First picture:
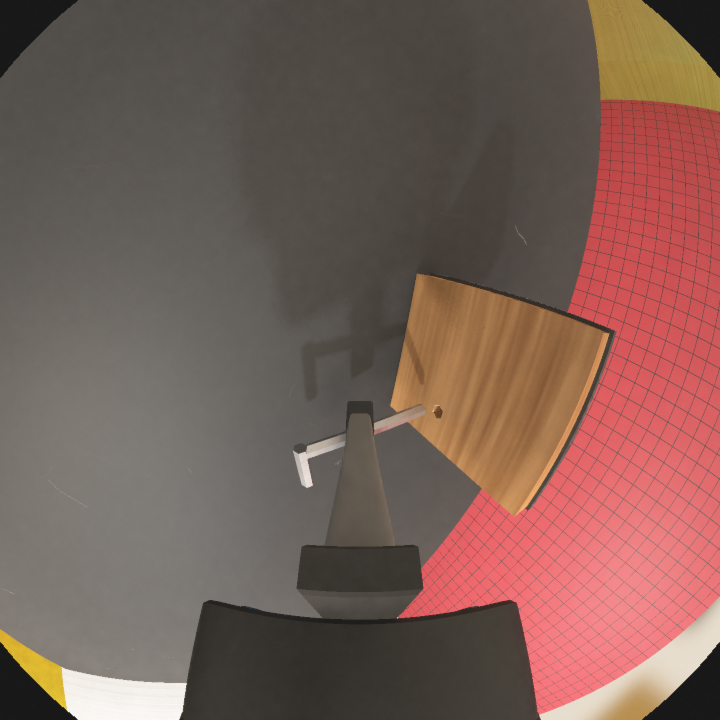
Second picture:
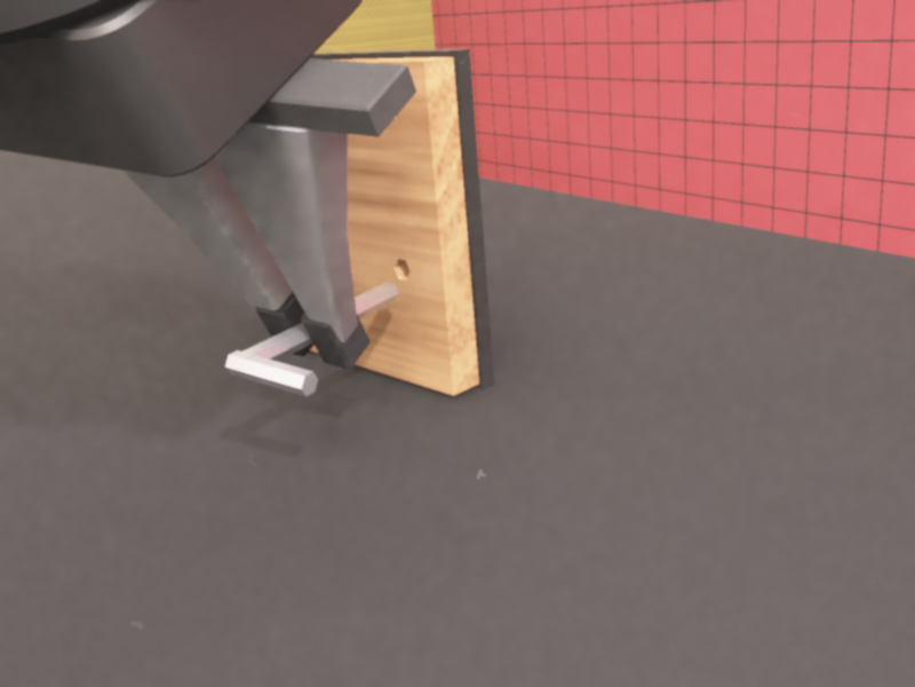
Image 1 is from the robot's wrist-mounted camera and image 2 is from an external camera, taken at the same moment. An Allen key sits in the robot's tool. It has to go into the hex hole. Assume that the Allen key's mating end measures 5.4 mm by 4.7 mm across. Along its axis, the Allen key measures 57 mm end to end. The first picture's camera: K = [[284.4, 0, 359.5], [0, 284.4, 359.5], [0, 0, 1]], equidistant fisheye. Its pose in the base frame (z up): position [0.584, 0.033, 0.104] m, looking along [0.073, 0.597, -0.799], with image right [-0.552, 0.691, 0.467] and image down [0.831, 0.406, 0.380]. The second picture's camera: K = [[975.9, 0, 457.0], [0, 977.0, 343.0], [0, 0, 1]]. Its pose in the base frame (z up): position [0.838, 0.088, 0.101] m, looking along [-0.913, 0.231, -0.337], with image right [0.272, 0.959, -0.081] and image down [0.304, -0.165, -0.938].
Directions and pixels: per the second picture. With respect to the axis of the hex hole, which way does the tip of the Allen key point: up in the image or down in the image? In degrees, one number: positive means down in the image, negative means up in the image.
-5
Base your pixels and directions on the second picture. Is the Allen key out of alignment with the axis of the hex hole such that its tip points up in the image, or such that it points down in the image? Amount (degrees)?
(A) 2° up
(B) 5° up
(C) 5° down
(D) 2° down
B
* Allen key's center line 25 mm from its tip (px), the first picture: (372, 428)
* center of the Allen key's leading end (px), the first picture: (422, 408)
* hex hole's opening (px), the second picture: (402, 269)
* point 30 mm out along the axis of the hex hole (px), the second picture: (311, 299)
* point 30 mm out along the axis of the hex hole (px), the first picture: (379, 424)
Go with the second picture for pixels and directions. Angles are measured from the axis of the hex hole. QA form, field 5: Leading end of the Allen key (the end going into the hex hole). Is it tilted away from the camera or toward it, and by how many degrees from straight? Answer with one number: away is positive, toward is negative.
11°
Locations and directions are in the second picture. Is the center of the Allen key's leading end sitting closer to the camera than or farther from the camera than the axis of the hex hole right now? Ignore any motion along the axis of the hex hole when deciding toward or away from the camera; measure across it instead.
farther
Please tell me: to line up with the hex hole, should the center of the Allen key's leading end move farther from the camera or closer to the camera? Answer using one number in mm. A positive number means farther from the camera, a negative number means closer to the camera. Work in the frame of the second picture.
-1
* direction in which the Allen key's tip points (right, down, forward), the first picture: [0.89, -0.23, 0.39]
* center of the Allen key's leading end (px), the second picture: (391, 291)
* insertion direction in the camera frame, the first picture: [0.87, -0.05, 0.49]
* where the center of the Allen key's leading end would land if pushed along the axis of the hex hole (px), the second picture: (404, 286)
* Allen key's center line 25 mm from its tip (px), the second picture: (330, 321)
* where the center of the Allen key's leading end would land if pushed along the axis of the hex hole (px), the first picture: (430, 407)
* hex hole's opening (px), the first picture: (437, 411)
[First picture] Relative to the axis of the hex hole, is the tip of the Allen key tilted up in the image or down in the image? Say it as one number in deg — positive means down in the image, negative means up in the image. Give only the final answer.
-9
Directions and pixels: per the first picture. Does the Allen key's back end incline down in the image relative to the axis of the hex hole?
yes
